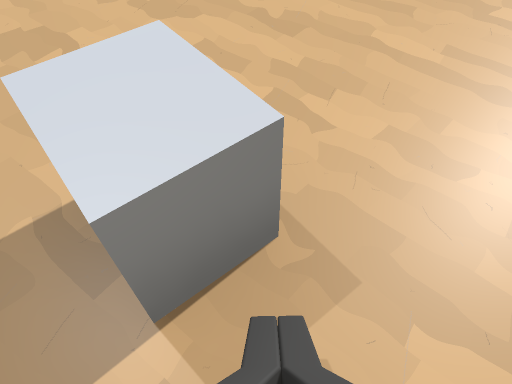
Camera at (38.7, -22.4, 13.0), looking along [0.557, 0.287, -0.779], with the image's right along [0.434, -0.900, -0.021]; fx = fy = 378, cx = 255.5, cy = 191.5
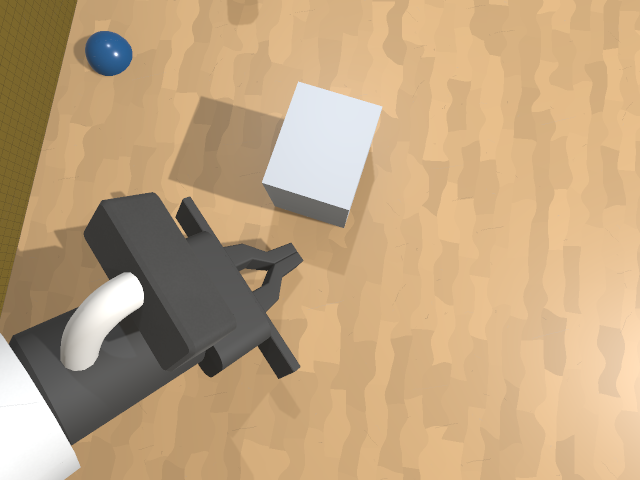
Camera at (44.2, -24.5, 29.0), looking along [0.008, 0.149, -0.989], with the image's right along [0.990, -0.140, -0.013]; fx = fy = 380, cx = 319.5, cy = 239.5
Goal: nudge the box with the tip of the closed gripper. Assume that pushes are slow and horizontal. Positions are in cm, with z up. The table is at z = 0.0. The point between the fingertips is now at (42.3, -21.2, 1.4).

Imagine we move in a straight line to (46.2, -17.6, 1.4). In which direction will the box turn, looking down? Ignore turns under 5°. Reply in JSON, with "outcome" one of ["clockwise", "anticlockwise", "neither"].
{"outcome": "anticlockwise"}

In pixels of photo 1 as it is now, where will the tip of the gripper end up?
(232, 203)

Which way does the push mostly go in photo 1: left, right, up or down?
up

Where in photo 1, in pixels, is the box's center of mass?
(156, 166)

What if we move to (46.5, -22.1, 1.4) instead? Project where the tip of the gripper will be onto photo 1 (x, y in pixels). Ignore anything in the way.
(348, 238)

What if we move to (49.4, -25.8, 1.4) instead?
(468, 215)

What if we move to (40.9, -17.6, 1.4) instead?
(152, 326)
